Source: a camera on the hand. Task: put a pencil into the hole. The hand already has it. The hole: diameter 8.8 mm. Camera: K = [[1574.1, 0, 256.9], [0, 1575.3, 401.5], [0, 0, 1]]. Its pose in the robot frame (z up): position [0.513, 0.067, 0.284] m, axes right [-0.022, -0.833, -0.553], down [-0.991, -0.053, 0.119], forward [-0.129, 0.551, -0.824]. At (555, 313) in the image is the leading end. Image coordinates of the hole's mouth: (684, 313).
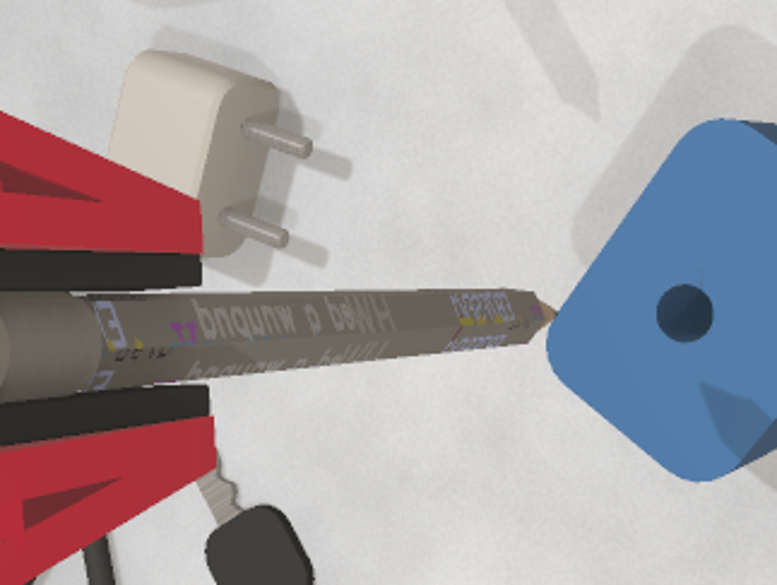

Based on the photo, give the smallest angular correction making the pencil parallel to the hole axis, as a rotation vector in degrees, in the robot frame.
[-5, -3, 0]
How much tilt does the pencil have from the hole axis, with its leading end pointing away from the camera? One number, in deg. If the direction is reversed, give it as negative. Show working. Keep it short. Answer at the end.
If it were straight, the pencil would be seen about 23° from end-on
It's seen about 18° from end-on
Its rear end leans 23 - 18 = 5° closer to the camera, so its leading end points farther from the camera
Answer: 5
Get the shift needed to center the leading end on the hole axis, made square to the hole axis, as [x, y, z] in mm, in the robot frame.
[-2.4, -5.9, 0.0]
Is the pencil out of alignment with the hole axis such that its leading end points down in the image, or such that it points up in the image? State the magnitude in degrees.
down, 2°
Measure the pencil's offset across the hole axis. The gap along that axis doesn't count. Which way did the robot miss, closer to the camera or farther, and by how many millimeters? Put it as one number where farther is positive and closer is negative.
+5.3 mm
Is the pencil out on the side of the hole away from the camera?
Yes
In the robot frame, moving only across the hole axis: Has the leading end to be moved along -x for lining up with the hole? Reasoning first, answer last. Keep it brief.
Move down in the image ≈ 3.6 mm, along [-0.98, -0.21, 0.00]
Move farther from the camera ≈ -5.3 mm, along [-0.21, 0.98, 0.00]
x: 3.6 × -0.98 + -5.3 × -0.21 = -2.4 mm
Answer: yes
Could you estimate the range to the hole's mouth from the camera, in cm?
24.5 cm
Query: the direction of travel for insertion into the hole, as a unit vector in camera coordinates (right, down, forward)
[0.55, -0.12, 0.82]
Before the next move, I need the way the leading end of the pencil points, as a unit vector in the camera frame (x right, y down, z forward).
[0.48, -0.07, 0.87]
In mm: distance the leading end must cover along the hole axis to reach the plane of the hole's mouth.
34.6 mm
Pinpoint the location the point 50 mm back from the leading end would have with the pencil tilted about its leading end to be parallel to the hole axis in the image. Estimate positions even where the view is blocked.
(371, 347)
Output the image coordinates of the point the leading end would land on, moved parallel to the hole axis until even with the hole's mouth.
(646, 296)
